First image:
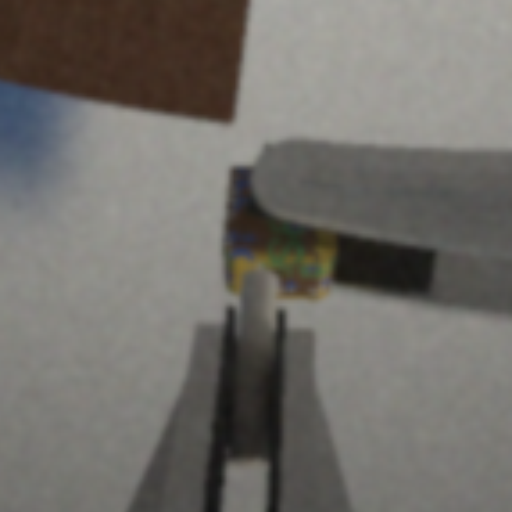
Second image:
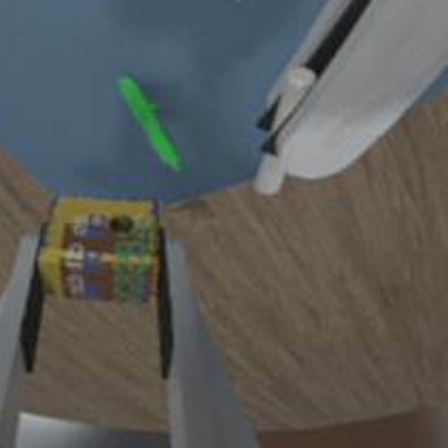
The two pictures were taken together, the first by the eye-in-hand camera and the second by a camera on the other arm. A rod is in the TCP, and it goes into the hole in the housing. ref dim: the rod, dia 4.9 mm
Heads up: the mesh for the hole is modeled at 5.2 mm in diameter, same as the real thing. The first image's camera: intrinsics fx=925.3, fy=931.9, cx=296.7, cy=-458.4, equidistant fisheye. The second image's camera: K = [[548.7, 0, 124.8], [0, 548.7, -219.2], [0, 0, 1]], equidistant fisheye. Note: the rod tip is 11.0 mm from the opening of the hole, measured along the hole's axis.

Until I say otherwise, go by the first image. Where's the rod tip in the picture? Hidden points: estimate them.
(259, 274)

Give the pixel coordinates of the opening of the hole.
(271, 273)

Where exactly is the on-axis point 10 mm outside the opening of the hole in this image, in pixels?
(267, 325)

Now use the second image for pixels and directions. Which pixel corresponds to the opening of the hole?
(121, 223)

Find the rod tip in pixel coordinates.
(266, 186)

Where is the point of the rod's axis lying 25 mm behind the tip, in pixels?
(296, 94)

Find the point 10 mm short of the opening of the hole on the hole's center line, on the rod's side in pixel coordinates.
(122, 194)

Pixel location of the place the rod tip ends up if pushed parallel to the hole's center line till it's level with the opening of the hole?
(257, 218)

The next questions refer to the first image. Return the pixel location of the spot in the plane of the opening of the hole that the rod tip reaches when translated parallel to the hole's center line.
(264, 208)

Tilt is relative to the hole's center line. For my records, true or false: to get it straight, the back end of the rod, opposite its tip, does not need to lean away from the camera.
False

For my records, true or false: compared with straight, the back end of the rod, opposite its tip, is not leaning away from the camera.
True

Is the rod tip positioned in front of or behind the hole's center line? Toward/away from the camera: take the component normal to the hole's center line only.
in front

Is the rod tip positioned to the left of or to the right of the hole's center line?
left

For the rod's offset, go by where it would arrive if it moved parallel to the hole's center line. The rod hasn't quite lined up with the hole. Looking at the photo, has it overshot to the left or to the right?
It has overshot to the left.
